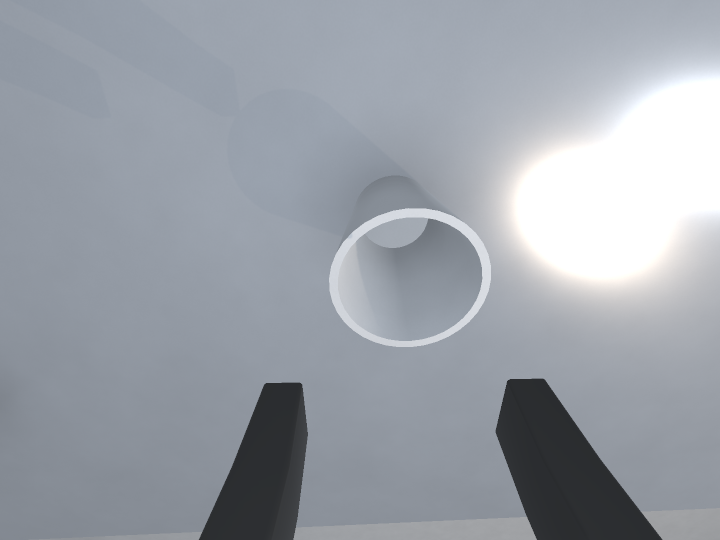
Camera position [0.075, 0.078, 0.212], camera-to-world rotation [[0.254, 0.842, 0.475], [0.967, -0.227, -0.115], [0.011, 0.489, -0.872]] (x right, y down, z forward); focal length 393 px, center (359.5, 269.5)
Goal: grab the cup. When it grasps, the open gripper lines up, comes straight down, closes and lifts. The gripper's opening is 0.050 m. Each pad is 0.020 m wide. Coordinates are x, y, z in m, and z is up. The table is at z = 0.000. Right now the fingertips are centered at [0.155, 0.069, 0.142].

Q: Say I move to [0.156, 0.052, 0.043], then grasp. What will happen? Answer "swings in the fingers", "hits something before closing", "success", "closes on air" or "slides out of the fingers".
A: success

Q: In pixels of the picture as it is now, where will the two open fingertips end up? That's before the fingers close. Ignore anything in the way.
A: [295, 253] and [399, 251]

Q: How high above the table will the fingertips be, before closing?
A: 0.043 m

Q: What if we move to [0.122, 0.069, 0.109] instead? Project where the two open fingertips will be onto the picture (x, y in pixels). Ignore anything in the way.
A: [281, 243] and [454, 240]

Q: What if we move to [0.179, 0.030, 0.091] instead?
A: [247, 368] and [370, 366]

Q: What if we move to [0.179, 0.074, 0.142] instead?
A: [347, 463] and [524, 460]

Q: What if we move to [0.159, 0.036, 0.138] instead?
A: [195, 431] and [376, 428]
